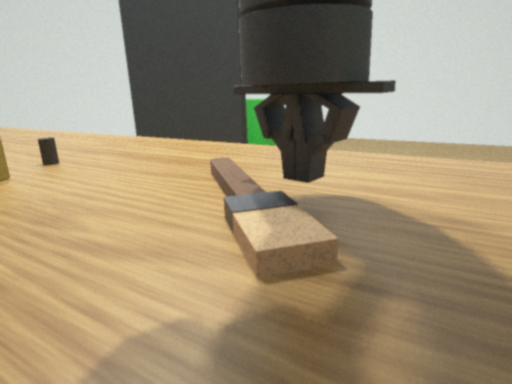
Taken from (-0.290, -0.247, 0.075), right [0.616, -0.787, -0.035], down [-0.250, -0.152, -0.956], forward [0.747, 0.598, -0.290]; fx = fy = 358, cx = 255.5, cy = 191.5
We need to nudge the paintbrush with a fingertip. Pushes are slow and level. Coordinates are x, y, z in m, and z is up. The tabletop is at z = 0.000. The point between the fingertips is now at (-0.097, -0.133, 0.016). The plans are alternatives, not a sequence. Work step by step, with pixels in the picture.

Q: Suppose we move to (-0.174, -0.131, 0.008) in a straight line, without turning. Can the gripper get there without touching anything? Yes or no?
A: Path of the gripper's tip: (303, 177) to (220, 227)
Height above the table: 0.016 m to 0.008 m
After 0.027 m, a finger hits the paintbrush at (257, 193).
Answer: No

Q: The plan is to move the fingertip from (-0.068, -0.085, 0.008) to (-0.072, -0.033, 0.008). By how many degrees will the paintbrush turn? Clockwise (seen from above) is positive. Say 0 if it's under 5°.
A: Center of mass: (249, 199)
Path: (270, 170) to (218, 164)
Looking along the push, its line passes 0.062 m right of the center of mass.
Pushing on the right turns it counterclockwise.
Answer: -11
